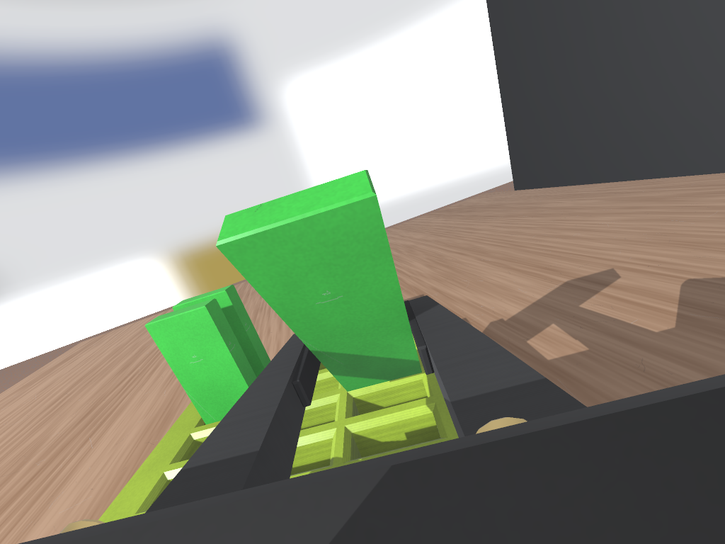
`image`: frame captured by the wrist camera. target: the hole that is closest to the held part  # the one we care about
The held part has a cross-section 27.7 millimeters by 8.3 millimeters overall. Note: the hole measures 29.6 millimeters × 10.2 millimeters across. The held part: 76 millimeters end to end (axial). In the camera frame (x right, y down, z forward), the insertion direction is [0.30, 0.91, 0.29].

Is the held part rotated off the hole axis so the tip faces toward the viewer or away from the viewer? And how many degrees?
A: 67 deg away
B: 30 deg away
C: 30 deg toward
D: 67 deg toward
B
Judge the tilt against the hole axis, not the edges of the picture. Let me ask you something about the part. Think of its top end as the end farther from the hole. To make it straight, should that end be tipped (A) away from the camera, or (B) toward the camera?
A
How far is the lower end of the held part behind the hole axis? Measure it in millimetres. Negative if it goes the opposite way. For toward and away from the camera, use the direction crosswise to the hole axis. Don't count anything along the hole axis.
-2.9
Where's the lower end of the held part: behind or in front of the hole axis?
In front
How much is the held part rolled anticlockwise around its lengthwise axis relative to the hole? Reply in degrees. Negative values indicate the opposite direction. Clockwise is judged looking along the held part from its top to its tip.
0
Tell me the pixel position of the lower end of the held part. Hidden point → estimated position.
[382, 371]
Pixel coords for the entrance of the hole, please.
[386, 393]
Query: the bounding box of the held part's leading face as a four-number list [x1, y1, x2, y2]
[346, 353, 420, 390]
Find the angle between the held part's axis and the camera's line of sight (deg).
24
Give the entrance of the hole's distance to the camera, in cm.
11.9 cm
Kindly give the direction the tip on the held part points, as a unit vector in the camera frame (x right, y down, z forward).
[0.25, 0.64, 0.73]
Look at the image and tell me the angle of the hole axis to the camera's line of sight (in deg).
50
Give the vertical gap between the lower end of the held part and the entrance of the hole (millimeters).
12.3
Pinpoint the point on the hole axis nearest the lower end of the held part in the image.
[377, 368]
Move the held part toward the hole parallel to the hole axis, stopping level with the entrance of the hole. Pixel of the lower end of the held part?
[391, 397]
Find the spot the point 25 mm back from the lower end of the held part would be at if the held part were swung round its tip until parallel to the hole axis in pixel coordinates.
[361, 312]
